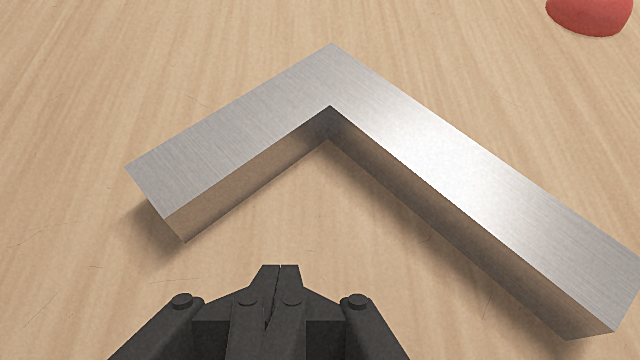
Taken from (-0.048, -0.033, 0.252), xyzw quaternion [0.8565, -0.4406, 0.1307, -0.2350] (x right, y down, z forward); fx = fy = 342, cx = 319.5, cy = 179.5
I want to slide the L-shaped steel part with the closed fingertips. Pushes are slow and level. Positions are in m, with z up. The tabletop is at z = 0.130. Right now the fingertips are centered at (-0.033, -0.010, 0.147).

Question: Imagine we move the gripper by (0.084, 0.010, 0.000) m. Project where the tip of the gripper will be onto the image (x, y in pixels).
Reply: (388, 106)

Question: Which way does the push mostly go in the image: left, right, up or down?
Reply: up

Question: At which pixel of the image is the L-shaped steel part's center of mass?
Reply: (363, 161)

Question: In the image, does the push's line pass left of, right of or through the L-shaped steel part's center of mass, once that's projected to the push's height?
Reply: Through it

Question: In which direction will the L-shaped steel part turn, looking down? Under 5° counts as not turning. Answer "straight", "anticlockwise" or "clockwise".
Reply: straight

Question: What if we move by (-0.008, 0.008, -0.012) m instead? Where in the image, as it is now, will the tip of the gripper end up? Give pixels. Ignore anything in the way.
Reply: (250, 305)
